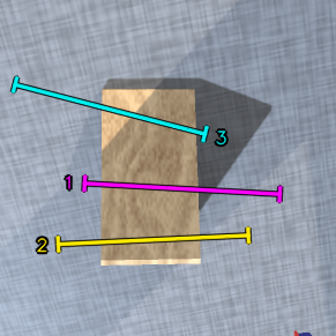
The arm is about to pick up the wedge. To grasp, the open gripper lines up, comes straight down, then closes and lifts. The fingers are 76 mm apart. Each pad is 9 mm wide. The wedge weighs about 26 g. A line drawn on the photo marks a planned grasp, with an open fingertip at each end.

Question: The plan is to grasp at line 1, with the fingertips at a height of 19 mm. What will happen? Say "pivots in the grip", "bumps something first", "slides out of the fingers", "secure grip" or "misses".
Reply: secure grip
